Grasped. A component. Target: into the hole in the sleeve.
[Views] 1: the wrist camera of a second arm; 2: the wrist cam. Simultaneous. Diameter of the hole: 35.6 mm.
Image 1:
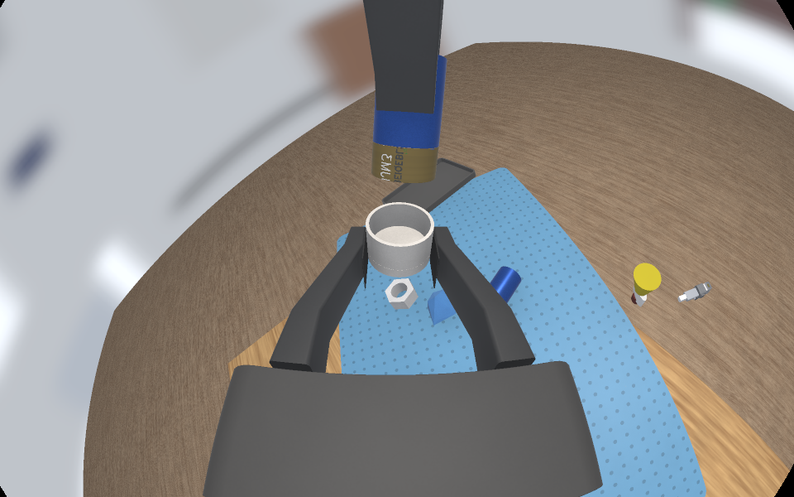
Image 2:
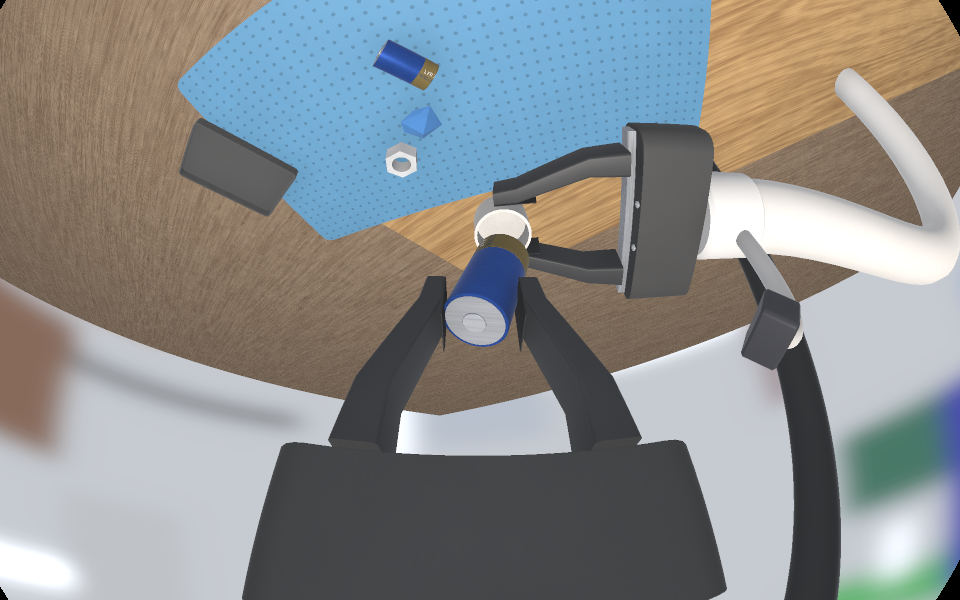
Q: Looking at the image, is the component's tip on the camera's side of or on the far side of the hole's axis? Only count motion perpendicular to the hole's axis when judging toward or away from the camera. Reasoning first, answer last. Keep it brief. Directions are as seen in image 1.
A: Image 1: leading end at (403, 174), hole at (399, 222)
Image 2: leading end at (502, 257), hole at (503, 235)
Let g be the gap along the axis, d the offset away from image 1's camera, and s the offset to the right in image 1
s ≈ 1.1 mm
In image 1 it looks 24.8 mm out along the axis: 0.77 g + 0.64 d = 24.8
In image 2 it looks -2.3 mm across the axis (right is positive): -1.0 d + 0.07 s = -2.3
Solving: g = 30.2 mm, d = 2.4 mm
Final answer: Far side
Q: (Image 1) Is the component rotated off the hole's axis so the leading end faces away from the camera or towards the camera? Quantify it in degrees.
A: Towards, 16 degrees
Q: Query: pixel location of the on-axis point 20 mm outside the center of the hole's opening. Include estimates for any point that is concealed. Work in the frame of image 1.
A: (400, 193)
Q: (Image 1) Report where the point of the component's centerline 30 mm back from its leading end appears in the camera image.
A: (407, 116)
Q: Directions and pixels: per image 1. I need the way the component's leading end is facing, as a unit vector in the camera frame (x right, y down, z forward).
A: [-0.06, 0.87, 0.48]
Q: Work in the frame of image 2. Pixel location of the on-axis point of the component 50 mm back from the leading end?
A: (480, 307)
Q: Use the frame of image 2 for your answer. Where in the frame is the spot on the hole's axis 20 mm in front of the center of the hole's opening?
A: (505, 250)
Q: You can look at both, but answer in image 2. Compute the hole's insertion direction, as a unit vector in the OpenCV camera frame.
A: [0.00, -0.63, 0.78]
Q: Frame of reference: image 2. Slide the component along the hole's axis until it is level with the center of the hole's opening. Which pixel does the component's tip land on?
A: (499, 234)
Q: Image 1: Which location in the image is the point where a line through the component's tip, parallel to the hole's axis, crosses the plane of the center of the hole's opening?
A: (401, 219)
